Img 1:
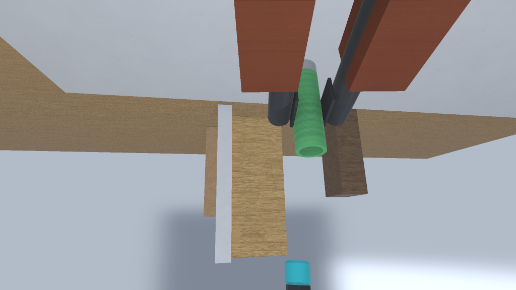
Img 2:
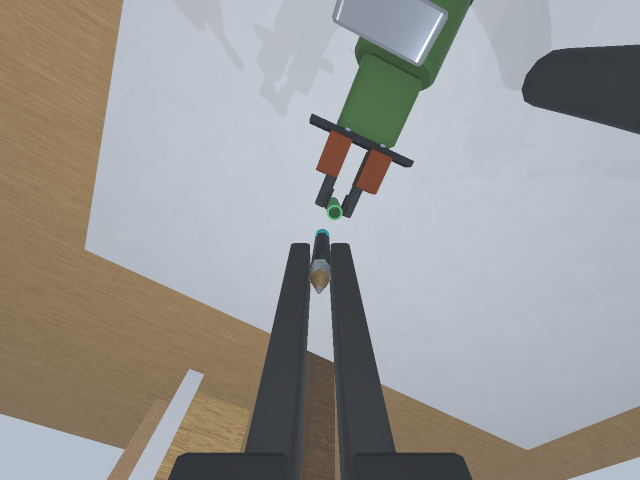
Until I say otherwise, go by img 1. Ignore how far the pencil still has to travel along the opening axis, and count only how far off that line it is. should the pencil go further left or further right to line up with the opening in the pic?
further right

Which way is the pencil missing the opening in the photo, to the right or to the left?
It's missing it to the left.

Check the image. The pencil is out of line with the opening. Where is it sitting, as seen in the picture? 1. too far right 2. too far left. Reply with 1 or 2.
2

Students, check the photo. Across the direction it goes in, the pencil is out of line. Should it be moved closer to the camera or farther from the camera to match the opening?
Closer

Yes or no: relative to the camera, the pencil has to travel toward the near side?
Yes
